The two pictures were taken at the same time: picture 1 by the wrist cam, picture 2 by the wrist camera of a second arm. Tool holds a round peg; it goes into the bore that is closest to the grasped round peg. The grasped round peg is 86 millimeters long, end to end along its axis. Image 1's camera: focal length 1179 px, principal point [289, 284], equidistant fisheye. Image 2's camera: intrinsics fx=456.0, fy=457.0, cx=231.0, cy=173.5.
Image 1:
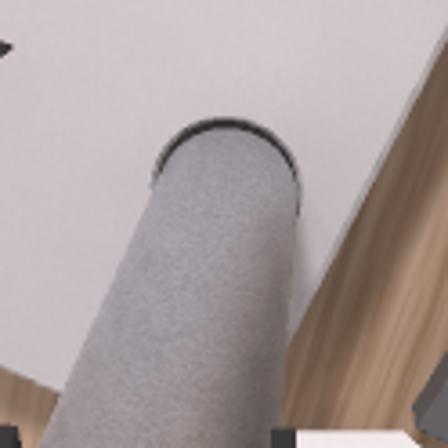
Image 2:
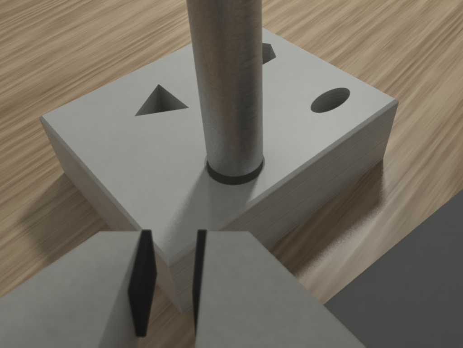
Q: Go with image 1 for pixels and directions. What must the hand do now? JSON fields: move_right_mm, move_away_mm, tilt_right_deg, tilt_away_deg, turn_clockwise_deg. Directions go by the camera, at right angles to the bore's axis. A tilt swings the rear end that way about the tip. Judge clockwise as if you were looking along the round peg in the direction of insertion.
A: {"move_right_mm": -0.3, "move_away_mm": 0.2, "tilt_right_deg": 0, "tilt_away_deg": 0, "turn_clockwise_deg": 0}

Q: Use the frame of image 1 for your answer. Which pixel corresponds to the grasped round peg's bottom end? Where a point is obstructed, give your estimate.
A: [227, 194]

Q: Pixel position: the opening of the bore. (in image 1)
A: [226, 191]

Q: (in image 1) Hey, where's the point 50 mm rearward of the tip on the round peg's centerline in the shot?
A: [181, 374]

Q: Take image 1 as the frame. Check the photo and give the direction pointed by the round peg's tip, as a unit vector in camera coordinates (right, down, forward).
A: [0.03, -0.37, 0.93]

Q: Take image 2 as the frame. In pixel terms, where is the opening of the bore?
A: [234, 162]

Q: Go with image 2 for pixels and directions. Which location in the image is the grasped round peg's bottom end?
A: [235, 158]

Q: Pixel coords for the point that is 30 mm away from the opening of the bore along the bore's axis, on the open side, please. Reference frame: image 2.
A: [229, 83]

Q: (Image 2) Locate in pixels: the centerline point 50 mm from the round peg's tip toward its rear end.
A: [224, 5]

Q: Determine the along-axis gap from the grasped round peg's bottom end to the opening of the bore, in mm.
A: 1.9 mm

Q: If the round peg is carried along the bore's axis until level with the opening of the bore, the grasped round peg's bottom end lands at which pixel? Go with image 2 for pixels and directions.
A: [235, 162]

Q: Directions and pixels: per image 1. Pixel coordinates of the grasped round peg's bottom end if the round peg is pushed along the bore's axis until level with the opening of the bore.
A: [228, 190]
